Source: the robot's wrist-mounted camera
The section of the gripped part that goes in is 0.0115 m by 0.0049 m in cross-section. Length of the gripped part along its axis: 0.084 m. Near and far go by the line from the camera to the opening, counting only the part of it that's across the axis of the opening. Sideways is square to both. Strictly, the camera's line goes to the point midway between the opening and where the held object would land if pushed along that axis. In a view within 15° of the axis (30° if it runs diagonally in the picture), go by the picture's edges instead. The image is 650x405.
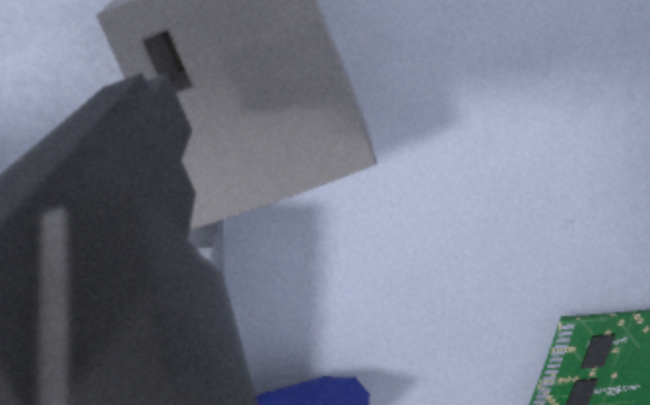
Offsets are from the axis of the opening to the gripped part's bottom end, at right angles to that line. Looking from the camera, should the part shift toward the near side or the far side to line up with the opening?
Near side
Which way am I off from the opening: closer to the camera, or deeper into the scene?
Deeper into the scene.
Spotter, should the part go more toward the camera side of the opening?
Yes
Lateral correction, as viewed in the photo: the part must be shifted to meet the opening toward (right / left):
Left
